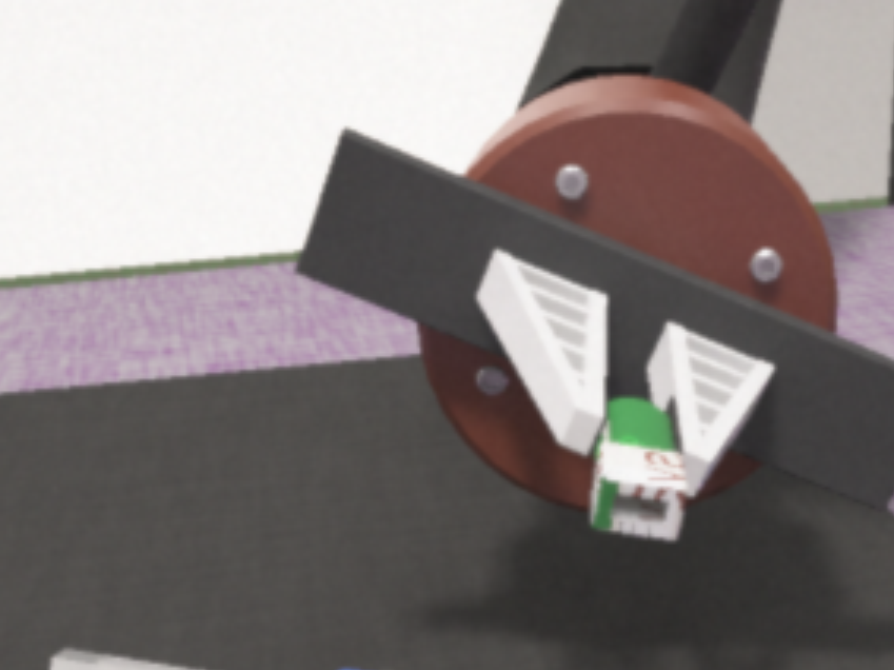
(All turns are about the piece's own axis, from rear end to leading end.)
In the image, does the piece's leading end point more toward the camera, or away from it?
Toward
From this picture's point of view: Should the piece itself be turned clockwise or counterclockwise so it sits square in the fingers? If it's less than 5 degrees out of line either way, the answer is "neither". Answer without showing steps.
Clockwise
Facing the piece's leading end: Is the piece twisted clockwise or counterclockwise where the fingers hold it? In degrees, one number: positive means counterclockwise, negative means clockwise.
13.8
